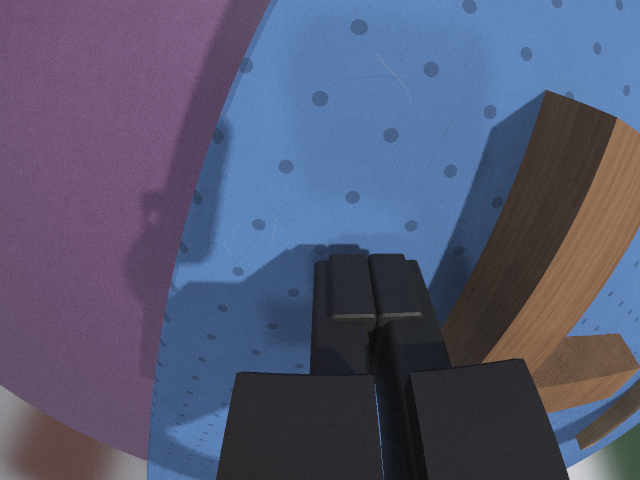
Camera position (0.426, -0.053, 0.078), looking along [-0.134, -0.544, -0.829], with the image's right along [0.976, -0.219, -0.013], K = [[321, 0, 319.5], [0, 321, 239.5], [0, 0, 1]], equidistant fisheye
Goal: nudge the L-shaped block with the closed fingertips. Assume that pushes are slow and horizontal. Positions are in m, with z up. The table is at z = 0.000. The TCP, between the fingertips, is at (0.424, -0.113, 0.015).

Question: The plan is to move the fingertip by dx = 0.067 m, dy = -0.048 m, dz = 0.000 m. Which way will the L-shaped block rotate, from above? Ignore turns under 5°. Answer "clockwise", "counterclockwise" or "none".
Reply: none
